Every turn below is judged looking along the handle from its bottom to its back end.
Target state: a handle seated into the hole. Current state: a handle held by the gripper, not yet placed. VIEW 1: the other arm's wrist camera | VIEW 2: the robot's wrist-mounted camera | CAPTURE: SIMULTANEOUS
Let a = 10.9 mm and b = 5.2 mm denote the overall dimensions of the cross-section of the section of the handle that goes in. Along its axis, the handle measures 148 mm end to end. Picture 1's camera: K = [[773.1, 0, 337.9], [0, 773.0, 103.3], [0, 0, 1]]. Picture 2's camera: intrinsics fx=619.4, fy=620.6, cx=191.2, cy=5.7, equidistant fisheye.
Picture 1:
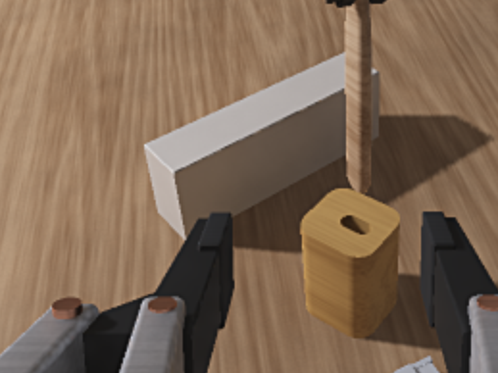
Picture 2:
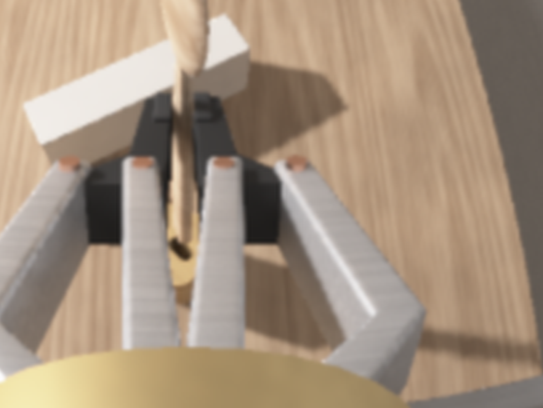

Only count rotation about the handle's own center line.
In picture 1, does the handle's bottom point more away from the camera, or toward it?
away
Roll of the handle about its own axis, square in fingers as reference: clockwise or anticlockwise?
clockwise
